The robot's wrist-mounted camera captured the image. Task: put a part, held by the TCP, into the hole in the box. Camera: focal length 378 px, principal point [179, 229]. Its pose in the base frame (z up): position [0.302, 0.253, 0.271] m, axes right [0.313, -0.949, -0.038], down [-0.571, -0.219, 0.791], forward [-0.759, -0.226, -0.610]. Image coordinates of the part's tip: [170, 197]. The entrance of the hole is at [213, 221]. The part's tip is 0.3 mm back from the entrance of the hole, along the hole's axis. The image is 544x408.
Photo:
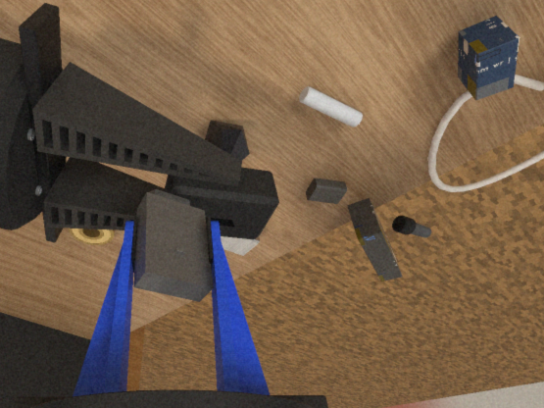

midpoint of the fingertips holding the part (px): [172, 224]
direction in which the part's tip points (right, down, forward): [-0.04, -0.76, 0.65]
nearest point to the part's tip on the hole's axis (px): [213, 221]
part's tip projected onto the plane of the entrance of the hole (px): [170, 196]

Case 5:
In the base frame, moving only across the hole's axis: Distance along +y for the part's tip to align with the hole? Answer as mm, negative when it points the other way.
-23.5

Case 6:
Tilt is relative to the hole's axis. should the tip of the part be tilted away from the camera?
no

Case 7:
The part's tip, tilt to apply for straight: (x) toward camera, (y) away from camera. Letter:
x

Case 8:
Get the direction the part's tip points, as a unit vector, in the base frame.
[-0.08, 0.06, -1.00]

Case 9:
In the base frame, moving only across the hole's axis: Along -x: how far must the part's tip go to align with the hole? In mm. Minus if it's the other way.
10.1

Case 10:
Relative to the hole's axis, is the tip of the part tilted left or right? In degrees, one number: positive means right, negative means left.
-1

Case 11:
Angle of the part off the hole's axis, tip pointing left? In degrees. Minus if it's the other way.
1

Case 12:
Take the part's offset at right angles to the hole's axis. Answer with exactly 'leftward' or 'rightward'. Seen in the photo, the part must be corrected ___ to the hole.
rightward

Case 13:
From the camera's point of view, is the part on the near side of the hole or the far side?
The near side.

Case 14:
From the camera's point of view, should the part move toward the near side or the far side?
Toward the far side.

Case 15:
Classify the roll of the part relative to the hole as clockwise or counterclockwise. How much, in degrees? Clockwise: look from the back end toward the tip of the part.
15° clockwise

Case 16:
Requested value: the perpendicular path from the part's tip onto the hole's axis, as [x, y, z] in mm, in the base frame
[-10.1, -23.5, -1.1]
